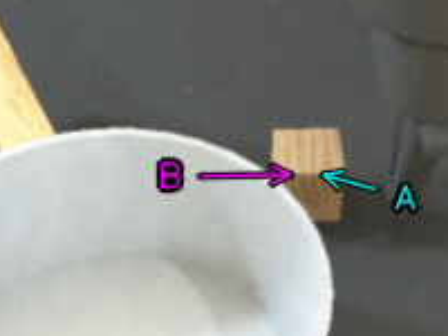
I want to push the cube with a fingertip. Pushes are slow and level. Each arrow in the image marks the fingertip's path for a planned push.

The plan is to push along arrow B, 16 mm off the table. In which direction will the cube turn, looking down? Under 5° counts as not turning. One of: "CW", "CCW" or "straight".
straight
